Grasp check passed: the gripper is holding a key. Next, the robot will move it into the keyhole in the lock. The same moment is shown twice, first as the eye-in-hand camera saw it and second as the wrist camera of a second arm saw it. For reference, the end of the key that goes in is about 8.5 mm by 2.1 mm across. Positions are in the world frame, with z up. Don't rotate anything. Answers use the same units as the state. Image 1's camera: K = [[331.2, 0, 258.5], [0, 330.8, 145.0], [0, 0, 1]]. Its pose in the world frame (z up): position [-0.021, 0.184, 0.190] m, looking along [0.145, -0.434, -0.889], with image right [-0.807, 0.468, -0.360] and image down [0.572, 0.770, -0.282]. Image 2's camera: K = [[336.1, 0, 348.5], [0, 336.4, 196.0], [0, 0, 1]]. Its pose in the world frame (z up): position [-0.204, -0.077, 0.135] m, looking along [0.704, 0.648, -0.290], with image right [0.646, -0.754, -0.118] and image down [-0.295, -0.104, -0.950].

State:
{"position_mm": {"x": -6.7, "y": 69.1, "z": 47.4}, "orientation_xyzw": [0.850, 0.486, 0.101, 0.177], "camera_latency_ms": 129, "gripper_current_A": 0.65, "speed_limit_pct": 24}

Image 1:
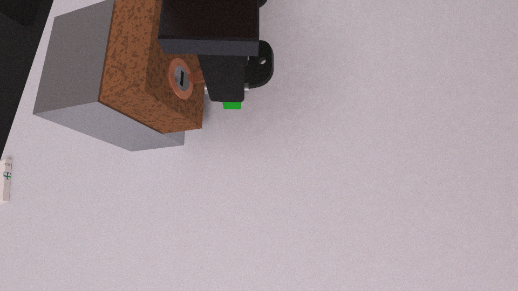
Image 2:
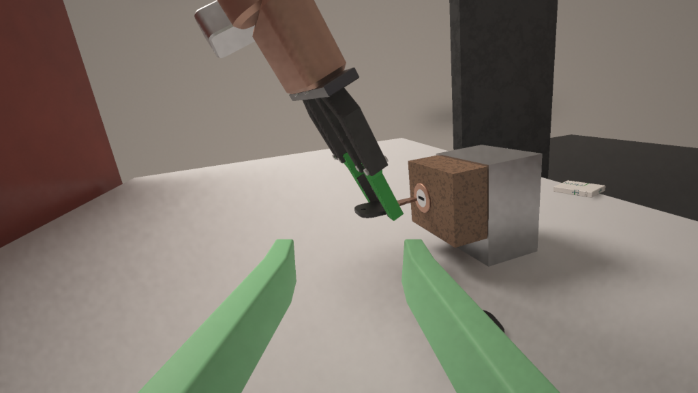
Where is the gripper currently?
{"x": -6.7, "y": 69.1, "z": 47.4}
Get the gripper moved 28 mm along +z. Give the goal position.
{"x": -6.7, "y": 69.1, "z": 75.4}
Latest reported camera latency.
129 ms
